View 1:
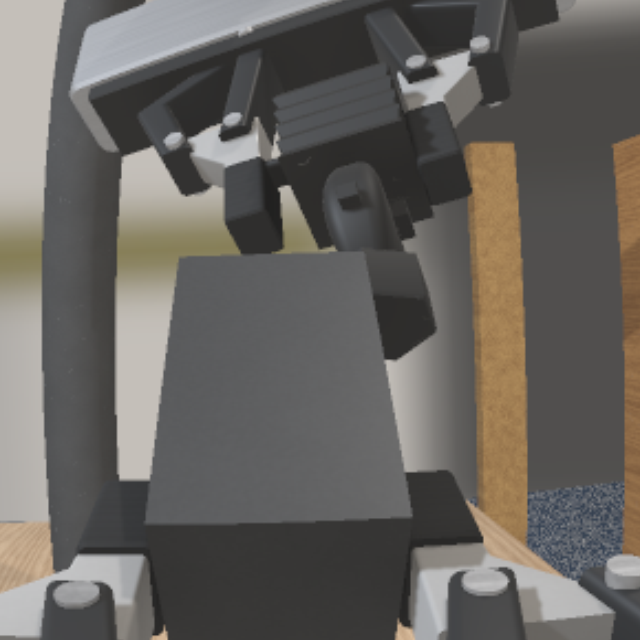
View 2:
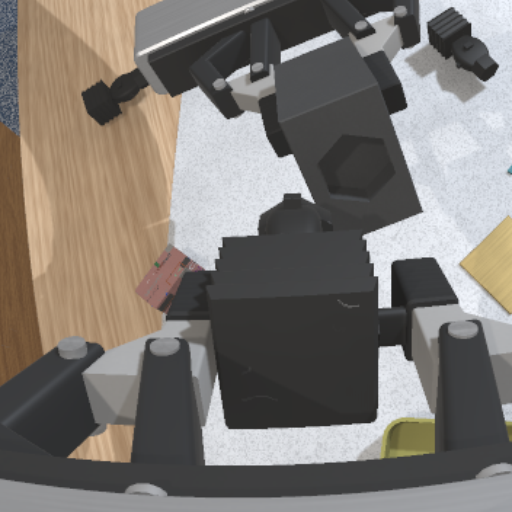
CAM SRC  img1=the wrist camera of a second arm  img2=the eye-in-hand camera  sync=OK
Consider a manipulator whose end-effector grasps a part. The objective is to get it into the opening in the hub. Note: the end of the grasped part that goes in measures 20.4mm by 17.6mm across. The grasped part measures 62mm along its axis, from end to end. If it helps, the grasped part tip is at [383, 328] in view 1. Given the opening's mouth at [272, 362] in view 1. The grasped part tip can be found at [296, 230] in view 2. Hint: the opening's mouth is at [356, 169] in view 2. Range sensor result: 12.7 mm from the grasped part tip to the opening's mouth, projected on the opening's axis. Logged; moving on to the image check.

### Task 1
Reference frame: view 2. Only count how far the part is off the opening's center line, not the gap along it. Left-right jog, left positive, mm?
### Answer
-18.9 mm
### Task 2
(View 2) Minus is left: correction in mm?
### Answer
18.9 mm
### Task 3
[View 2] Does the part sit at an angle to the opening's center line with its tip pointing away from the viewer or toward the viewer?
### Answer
Away
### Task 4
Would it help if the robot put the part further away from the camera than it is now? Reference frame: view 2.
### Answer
No
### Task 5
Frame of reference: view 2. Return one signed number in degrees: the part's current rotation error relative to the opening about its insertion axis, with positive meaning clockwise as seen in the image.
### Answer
19
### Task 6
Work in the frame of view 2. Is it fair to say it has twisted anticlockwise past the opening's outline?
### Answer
No
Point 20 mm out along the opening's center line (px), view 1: [270, 292]
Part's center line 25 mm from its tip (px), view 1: [367, 232]
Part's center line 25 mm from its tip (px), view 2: [296, 271]
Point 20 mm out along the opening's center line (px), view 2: [369, 206]
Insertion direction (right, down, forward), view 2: [-0.05, -0.40, 0.92]
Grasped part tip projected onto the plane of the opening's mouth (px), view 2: [293, 205]
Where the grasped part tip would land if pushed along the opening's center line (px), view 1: [392, 375]
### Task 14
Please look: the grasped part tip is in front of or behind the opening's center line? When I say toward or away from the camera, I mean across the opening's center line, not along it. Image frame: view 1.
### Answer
Behind
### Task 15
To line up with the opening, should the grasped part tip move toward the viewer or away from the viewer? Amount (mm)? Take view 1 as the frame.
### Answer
5.6 mm toward
